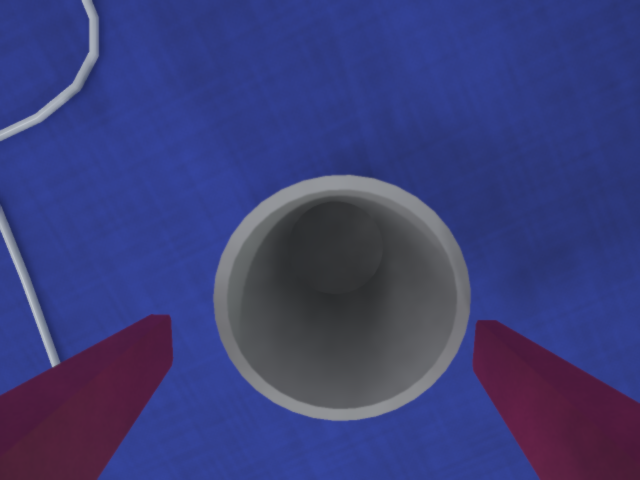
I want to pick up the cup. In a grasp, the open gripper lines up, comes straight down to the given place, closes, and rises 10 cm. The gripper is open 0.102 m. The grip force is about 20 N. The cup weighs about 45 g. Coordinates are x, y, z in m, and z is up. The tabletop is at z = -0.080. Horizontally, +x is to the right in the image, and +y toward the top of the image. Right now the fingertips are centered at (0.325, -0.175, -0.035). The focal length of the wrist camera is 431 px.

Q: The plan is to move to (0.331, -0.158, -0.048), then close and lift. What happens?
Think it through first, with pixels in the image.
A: Open fingertips: (197, 279) and (481, 284)
Their height above the table: 0.032 m
Way in: clear.
The fingers overlap it by 0.042 m from their tips.
Width at the pads: 0.066 m
Once gripped, the pads press on it head-on.
Weight: about 45 g
Center of mass: (337, 267), 0.006 m horizontally from the middle of where it's gripped
The pads can hold that.
Answer: It's held firmly, and lifts cleanly.
